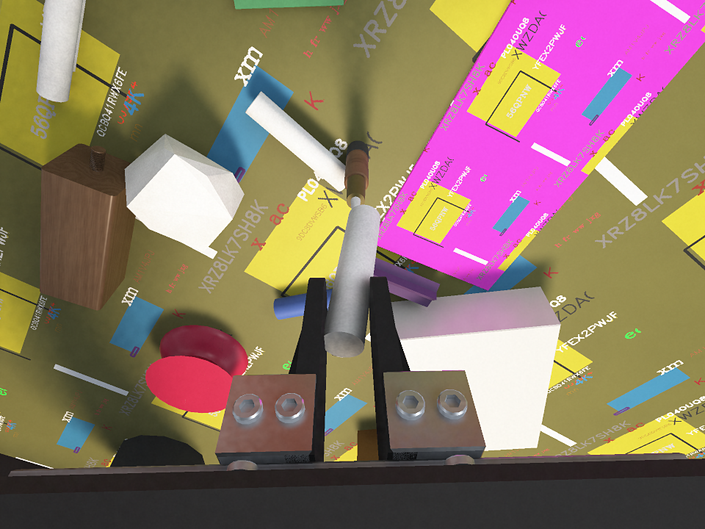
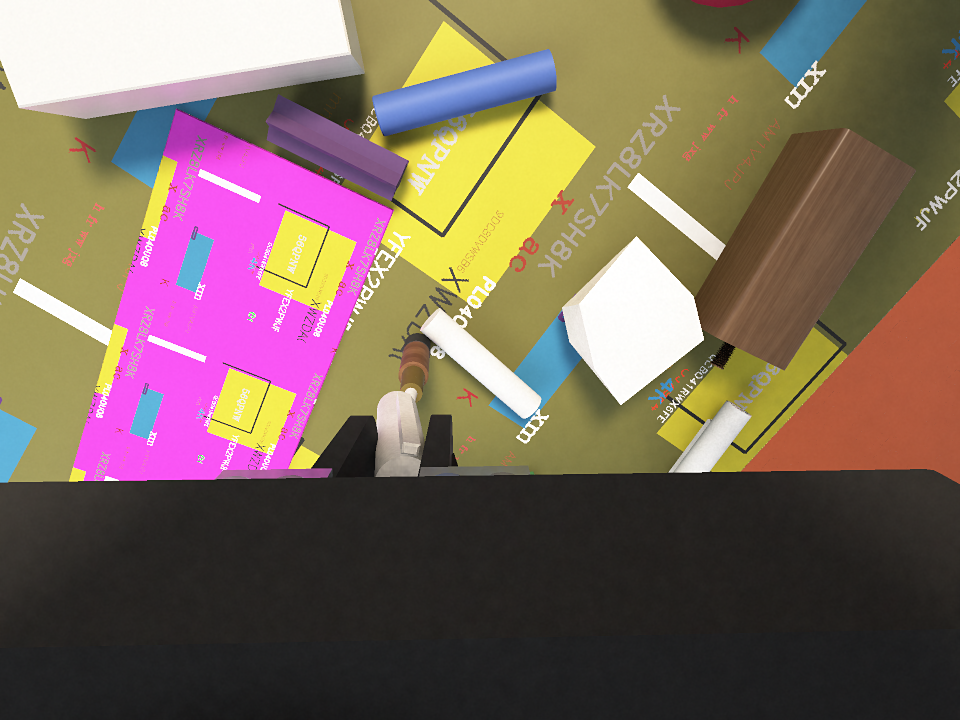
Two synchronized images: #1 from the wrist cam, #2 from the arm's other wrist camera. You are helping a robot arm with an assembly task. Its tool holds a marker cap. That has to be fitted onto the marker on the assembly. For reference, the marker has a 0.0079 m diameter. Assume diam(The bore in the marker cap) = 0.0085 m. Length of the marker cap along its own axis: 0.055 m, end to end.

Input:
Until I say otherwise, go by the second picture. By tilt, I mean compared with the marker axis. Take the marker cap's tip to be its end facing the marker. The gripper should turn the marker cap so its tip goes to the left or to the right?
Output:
So the tip goes to the right.

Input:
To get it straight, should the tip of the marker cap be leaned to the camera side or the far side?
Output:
Lean it 9° to the camera side.

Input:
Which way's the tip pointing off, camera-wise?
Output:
Away from the camera.

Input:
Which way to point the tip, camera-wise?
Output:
Toward the camera.

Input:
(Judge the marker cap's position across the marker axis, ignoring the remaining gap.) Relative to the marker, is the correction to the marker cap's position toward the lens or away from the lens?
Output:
Toward the lens

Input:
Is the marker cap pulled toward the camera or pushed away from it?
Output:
pushed

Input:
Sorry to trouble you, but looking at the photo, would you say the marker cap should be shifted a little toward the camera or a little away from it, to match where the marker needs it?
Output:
toward

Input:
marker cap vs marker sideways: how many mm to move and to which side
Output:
3 mm, right

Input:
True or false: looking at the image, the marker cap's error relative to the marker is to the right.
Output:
False
